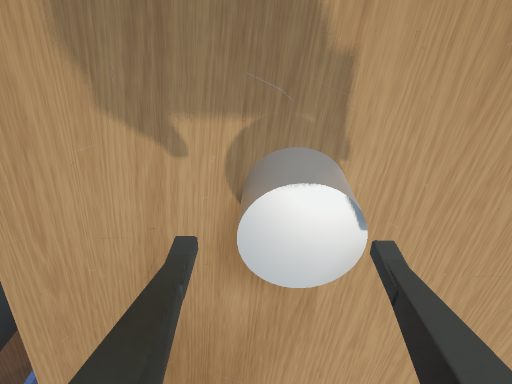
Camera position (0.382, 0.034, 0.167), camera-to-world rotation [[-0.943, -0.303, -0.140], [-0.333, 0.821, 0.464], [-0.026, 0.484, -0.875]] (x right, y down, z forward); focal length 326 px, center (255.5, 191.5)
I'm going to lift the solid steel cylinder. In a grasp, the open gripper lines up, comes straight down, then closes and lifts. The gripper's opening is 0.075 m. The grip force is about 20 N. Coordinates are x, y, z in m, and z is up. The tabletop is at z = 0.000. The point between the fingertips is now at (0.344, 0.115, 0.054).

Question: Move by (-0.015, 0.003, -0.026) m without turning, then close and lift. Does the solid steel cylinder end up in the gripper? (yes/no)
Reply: yes

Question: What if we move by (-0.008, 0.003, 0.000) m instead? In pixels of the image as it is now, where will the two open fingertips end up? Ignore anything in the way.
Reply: (213, 252) and (382, 256)

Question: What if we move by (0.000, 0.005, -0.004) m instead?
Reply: (196, 245) and (361, 249)

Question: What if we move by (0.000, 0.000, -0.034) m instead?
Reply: (210, 202) and (352, 205)

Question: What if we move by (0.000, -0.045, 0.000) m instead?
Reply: (227, 153) and (430, 157)
